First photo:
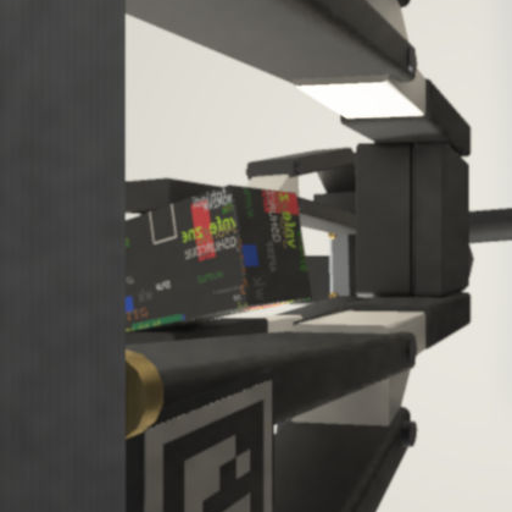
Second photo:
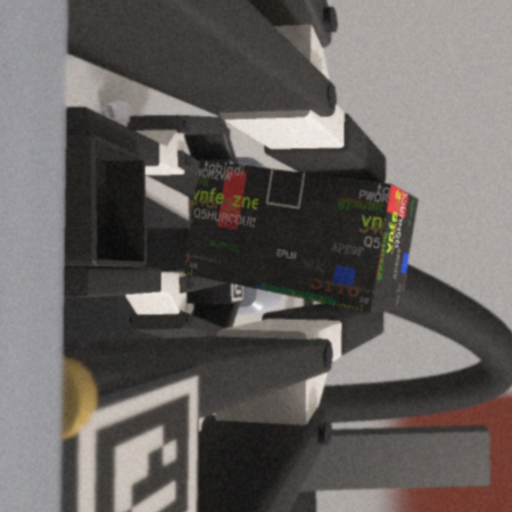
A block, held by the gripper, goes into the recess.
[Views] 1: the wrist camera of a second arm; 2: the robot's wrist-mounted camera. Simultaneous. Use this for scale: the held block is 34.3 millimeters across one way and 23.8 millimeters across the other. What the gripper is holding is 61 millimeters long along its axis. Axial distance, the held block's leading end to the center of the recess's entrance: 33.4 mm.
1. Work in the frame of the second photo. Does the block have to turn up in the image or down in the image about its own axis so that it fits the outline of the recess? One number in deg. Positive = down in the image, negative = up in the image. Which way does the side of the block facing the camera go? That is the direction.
-1

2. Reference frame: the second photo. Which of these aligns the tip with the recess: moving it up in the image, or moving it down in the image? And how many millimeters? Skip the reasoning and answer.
Up, 5.2 mm

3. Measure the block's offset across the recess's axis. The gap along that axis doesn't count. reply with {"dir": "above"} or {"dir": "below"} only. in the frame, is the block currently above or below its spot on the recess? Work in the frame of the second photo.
{"dir": "below"}

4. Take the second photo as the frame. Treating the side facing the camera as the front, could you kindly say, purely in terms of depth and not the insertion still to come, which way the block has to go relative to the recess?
Toward the back

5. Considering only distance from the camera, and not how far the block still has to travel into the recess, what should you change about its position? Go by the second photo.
Move it farther from the camera

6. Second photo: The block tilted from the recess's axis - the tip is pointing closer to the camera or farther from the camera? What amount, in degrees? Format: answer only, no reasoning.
Farther, 18°

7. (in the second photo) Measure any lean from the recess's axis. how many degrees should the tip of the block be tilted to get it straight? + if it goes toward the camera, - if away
+18°

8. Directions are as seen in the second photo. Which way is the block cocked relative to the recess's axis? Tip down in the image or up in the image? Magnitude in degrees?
Up, 8°
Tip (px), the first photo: (274, 244)
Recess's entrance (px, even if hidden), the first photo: (376, 223)
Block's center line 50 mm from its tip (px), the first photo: (165, 273)
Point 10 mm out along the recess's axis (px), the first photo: (342, 223)
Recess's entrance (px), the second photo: (122, 206)
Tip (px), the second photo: (218, 221)
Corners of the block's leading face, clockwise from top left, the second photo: (199, 158), (249, 175), (234, 274), (181, 273)
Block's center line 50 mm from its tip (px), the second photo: (360, 245)
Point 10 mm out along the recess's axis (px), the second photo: (152, 205)
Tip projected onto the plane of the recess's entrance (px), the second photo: (112, 222)
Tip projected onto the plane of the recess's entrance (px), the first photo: (382, 244)
